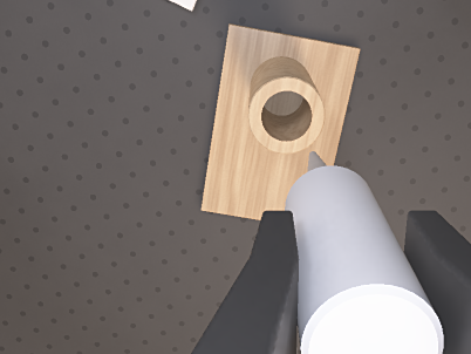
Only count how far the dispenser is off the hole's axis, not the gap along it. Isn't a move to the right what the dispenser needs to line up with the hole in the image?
No
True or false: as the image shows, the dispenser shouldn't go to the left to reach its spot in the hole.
False
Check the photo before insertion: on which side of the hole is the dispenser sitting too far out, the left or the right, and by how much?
The right, 5.9 mm
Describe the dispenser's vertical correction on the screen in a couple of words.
Move it up
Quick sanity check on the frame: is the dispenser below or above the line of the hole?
Below
